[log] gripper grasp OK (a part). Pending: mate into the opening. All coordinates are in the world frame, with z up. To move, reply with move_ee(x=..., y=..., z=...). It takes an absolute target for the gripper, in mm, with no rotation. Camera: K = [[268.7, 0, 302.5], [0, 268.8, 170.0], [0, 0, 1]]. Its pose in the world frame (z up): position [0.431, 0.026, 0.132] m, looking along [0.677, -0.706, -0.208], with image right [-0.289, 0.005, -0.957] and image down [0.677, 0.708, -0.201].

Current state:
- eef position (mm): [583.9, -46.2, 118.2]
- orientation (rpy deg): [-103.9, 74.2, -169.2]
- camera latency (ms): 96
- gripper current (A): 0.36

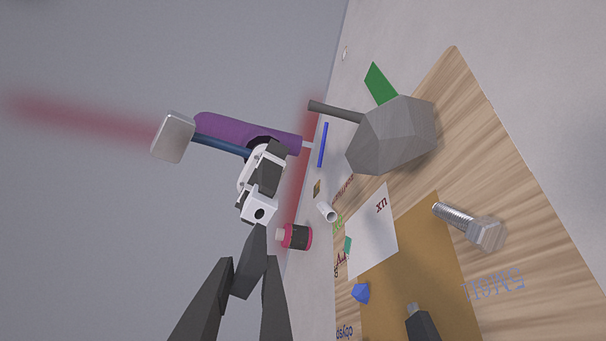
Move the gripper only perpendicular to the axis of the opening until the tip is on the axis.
move_ee(x=583.9, y=-46.2, z=118.2)
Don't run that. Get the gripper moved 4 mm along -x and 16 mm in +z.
move_ee(x=579.9, y=-46.2, z=134.2)
